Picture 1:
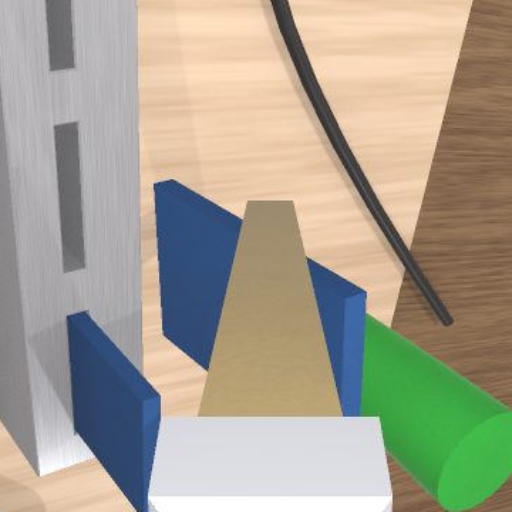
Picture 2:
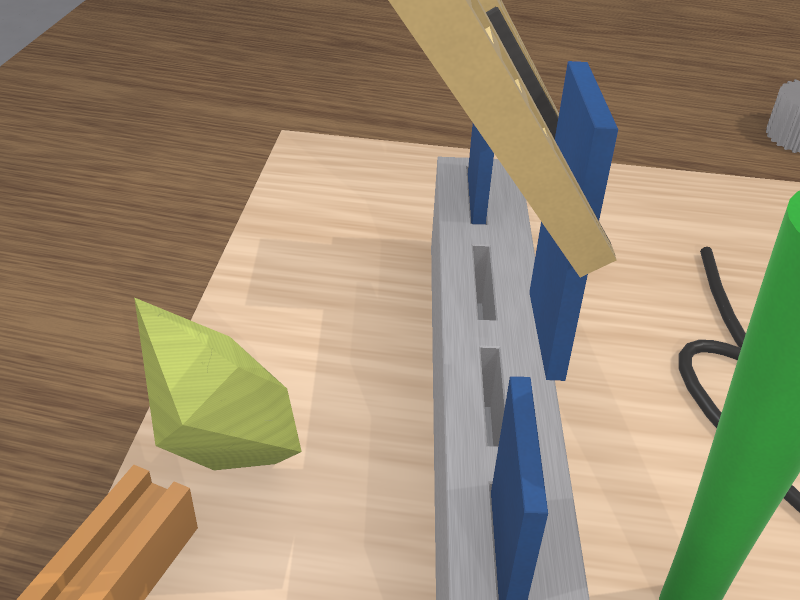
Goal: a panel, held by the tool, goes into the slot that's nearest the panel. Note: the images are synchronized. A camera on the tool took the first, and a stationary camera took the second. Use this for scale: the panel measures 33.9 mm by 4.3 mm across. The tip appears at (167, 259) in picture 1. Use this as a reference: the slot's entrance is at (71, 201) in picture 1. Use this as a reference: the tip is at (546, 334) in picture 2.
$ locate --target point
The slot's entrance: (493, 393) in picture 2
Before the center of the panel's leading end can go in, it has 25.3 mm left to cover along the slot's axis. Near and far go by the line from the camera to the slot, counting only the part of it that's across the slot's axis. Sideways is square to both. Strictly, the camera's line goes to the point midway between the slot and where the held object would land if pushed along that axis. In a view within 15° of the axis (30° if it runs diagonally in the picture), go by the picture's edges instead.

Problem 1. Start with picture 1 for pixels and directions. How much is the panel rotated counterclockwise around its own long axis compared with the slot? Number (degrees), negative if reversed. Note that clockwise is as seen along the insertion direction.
+0.3
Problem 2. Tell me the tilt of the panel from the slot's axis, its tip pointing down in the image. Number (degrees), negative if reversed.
+4.3
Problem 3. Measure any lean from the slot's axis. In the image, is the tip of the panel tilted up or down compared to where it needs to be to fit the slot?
down
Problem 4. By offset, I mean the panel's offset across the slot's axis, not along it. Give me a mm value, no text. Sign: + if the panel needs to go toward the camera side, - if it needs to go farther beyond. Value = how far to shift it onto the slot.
9.3
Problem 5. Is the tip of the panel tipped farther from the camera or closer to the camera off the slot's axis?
farther
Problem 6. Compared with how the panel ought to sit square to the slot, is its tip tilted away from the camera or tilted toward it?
Away from the camera
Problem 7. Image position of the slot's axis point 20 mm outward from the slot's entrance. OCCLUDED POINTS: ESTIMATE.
(112, 240)
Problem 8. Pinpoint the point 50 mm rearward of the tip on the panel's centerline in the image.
(313, 362)
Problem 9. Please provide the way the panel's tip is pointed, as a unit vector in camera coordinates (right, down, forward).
[-0.57, -0.41, 0.72]
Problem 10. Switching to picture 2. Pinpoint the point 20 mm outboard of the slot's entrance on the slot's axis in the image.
(502, 337)
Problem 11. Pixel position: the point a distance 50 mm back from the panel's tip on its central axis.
(582, 140)
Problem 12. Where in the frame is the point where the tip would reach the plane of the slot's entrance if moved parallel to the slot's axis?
(532, 406)
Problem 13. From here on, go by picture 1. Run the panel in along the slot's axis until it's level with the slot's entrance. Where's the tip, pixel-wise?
(112, 209)
